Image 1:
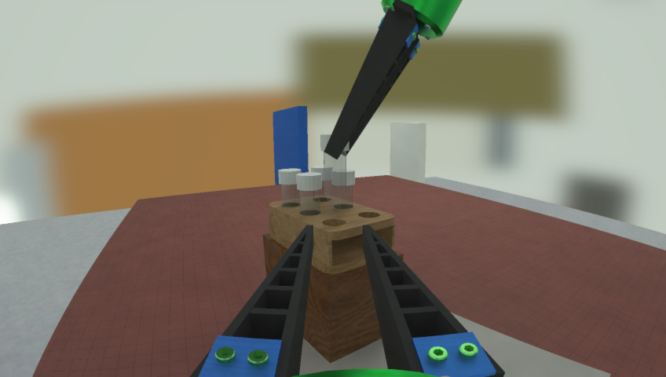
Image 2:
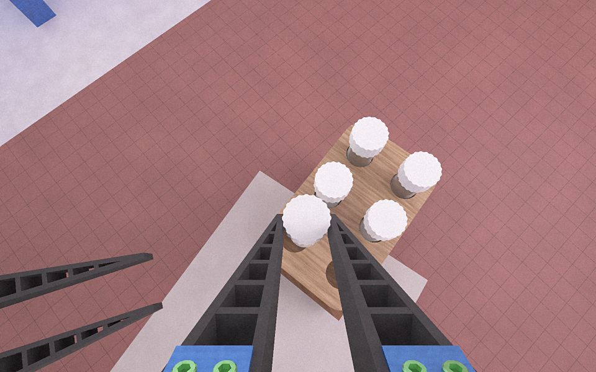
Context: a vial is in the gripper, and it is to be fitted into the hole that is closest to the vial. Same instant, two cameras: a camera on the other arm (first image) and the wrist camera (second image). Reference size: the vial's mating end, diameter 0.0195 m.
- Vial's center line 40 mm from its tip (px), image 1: [335, 167]
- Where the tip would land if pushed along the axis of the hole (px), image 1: [335, 220]
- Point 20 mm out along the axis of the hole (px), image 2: [294, 233]
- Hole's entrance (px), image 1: [334, 222]
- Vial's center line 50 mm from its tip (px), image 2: [305, 223]
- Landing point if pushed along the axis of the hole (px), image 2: [303, 236]
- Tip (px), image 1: [335, 211]
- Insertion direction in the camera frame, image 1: [0.01, 0.98, 0.22]
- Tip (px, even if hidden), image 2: [304, 235]
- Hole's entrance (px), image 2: [295, 237]
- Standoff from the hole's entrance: 0.78 cm
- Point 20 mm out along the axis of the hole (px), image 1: [333, 200]
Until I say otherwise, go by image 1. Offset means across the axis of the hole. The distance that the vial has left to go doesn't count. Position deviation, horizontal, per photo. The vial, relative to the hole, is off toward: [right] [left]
Right
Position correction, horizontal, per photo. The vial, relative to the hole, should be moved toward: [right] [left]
Left
